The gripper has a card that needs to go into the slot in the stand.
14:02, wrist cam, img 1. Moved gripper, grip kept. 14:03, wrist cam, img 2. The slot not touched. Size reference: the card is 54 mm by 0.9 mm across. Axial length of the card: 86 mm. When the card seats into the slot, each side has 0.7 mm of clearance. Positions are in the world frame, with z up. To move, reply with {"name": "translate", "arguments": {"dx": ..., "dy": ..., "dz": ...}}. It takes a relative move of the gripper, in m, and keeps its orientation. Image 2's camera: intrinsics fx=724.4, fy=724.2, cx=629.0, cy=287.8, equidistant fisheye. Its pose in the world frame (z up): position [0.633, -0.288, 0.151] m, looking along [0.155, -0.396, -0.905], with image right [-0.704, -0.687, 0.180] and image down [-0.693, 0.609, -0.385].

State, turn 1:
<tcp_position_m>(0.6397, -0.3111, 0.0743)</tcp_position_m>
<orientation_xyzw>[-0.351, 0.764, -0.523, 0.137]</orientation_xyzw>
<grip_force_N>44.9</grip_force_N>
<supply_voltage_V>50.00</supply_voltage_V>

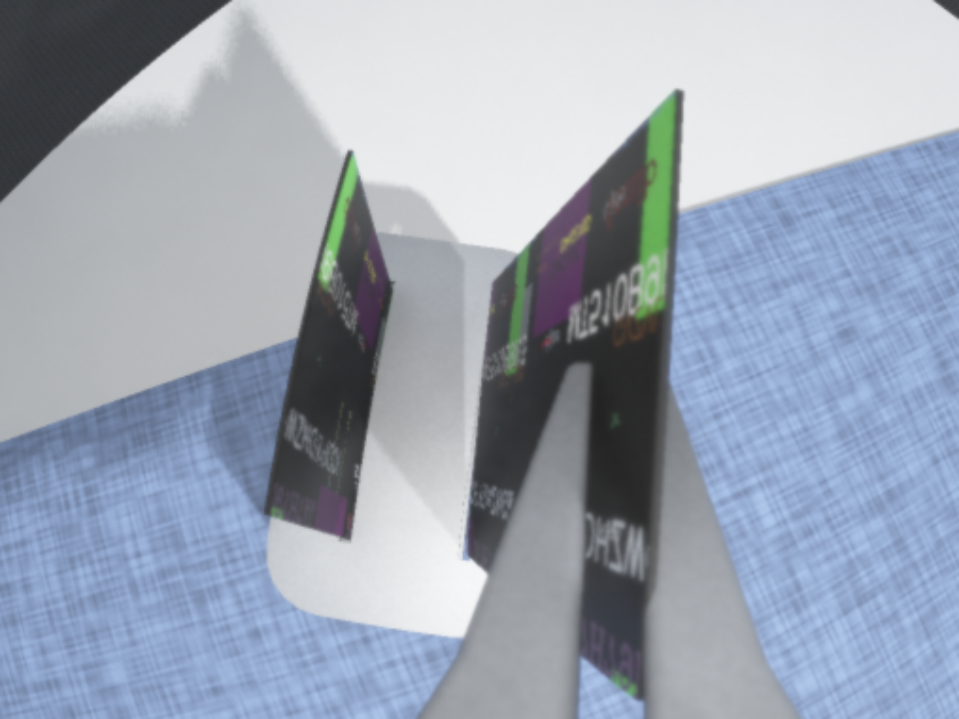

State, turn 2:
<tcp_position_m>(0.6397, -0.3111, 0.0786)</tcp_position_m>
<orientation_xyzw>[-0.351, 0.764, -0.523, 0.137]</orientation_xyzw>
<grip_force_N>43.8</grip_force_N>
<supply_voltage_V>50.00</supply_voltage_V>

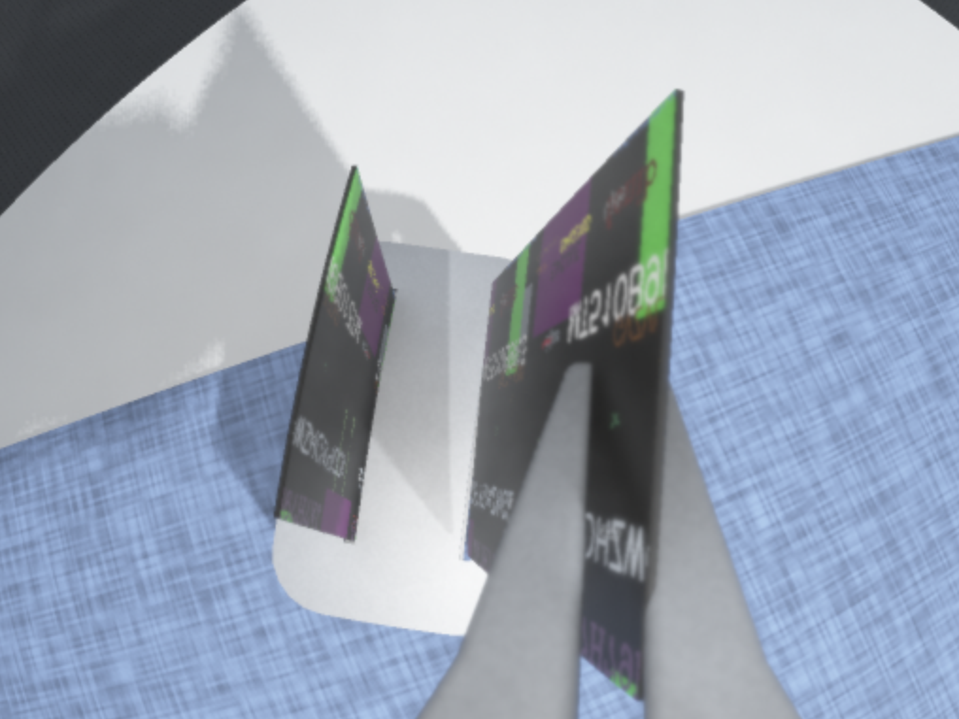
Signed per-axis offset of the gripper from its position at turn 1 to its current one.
(0.0000, 0.0000, 0.0043)
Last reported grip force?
43.8 N
